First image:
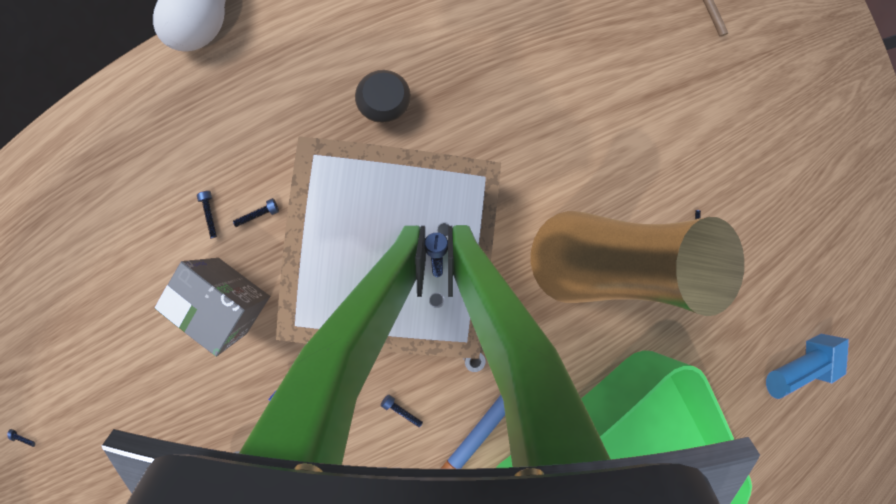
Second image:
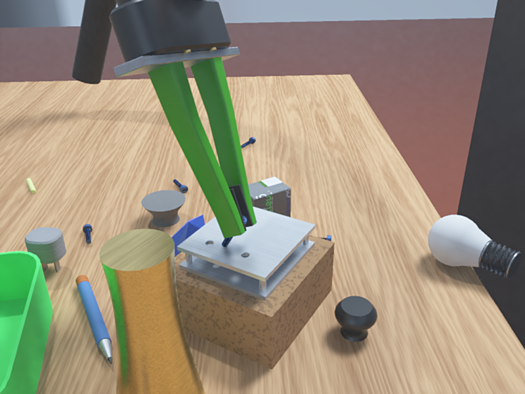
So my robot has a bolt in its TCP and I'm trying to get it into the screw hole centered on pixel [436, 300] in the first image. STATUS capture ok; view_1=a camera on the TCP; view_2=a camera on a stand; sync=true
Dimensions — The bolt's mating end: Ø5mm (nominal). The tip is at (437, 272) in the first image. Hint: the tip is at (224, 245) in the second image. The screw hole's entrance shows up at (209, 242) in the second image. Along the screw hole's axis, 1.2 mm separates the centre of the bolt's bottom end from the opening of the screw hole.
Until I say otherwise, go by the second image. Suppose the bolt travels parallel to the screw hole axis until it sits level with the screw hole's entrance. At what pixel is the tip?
(224, 246)

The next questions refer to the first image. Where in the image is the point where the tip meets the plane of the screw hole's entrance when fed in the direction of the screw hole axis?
(437, 272)

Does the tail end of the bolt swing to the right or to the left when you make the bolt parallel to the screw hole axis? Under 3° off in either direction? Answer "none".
Right

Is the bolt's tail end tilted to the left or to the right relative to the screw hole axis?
Left

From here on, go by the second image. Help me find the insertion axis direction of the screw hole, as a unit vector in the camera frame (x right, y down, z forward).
[0.01, 0.88, 0.48]

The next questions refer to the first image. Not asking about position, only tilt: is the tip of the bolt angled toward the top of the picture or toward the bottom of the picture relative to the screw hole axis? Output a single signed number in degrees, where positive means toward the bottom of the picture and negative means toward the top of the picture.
+28

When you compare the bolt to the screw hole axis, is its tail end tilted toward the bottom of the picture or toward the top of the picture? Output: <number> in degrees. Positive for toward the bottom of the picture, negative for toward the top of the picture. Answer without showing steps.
-28

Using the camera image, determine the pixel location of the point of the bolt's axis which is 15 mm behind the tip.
(436, 257)

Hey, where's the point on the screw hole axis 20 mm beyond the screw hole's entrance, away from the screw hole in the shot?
(443, 306)

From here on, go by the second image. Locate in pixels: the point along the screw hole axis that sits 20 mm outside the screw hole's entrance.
(207, 220)

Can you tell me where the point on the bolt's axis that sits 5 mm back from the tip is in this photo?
(227, 240)

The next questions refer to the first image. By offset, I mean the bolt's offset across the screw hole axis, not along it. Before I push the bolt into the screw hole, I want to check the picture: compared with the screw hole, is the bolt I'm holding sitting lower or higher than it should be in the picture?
higher

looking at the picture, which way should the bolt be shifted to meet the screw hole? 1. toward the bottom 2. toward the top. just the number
1

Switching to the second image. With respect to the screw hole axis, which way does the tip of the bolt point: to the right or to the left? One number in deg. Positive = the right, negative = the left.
-29

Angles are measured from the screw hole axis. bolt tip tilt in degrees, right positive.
-29
